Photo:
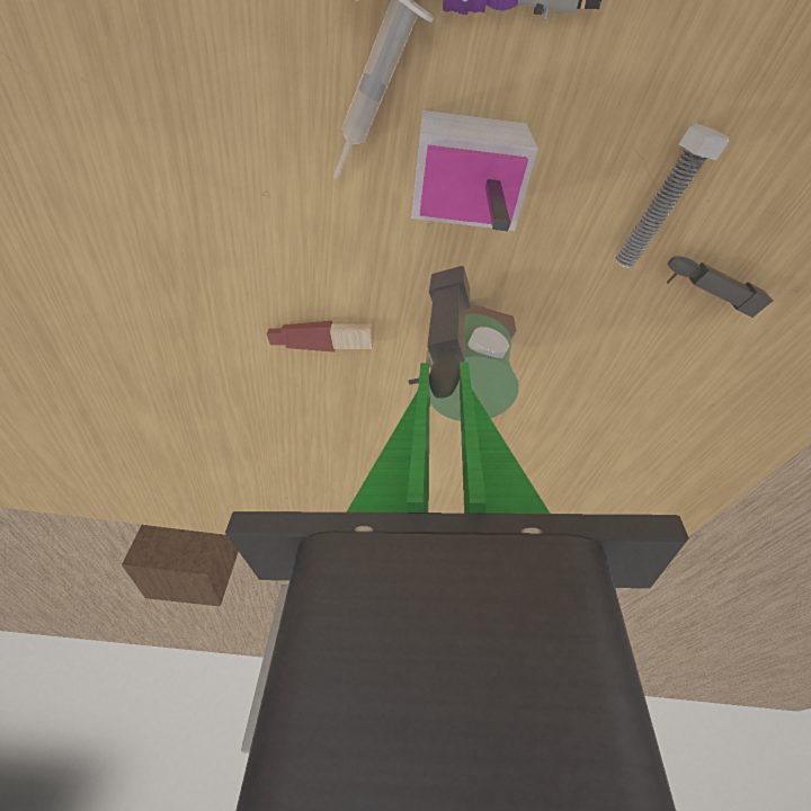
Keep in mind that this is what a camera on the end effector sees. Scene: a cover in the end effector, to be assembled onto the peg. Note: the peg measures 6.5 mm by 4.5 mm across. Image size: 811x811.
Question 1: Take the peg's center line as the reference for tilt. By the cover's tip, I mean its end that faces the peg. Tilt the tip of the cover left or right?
Left
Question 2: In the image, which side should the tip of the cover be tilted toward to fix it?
Left
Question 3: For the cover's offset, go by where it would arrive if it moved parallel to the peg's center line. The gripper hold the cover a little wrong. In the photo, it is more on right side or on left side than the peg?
Left side
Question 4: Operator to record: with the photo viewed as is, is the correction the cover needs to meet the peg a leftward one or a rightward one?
Rightward
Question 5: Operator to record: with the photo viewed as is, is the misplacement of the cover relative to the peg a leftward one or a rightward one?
Leftward
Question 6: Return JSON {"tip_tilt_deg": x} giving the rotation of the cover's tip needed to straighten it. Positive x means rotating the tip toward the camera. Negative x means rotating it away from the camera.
{"tip_tilt_deg": 3.9}
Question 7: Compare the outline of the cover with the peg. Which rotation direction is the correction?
Clockwise
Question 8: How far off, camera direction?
18 mm too far from the camera.
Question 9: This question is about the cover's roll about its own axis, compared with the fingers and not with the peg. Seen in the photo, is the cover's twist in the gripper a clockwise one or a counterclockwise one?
It's a counterclockwise twist.
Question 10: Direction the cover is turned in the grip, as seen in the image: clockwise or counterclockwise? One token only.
counterclockwise
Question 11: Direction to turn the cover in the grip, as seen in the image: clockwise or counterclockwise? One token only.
clockwise
